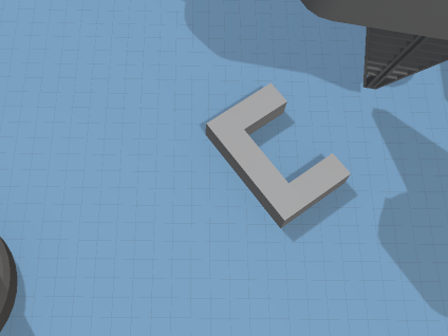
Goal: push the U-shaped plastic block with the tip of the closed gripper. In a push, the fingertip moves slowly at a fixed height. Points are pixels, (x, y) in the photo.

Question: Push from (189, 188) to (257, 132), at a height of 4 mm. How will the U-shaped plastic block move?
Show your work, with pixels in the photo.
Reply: In the photo, it goes mostly right.
The center of mass is at (269, 157).
The push's line passes above the center of mass.
Pushing right, above the center of mass, turns it clockwise.
Answer: It slides, and turns clockwise by about 30° (seen from above).
